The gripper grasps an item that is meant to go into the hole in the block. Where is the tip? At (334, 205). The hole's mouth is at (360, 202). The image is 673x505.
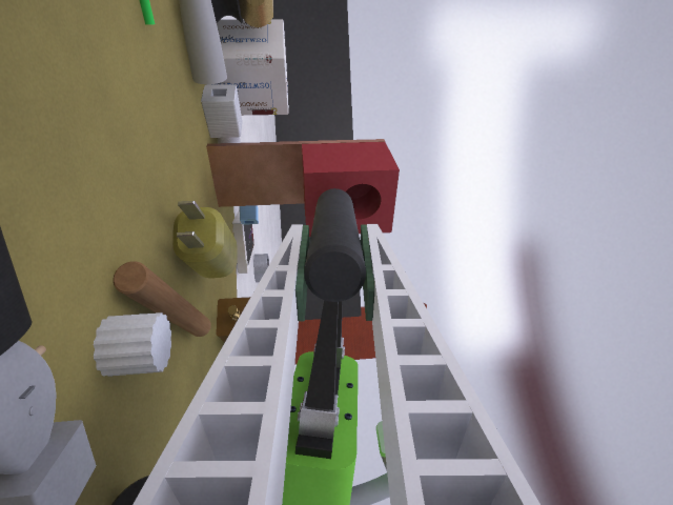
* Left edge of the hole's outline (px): (341, 207)
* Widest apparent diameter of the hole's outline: 41 px
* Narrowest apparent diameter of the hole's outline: 34 px
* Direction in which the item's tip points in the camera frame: [-0.01, -0.34, 0.94]
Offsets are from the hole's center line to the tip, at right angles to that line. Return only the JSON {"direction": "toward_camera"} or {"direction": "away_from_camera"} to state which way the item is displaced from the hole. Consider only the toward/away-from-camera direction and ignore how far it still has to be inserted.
{"direction": "toward_camera"}
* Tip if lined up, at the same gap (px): (361, 204)
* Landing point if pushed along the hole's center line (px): (334, 203)
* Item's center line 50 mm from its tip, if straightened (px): (345, 261)
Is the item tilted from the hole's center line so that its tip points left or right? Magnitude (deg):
Right, 1°
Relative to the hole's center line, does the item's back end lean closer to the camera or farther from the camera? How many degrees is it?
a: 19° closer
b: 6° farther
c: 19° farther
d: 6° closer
a
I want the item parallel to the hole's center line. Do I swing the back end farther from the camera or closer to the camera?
Farther
